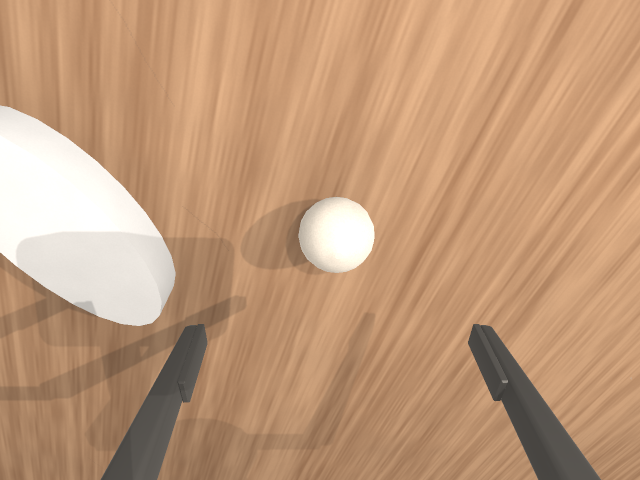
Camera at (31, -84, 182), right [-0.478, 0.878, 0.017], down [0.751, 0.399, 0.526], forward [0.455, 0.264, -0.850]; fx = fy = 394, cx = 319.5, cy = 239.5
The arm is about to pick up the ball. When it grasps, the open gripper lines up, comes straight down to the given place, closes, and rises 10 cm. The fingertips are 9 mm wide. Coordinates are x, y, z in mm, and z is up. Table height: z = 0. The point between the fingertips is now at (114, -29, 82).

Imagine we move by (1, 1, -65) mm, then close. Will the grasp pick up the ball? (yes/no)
yes

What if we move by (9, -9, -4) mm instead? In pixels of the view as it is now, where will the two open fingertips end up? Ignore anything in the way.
(175, 332) and (429, 332)

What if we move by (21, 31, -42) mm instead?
(272, 319) and (462, 319)

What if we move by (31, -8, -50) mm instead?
(191, 293) and (380, 293)

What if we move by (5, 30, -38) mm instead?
(284, 301) and (485, 301)
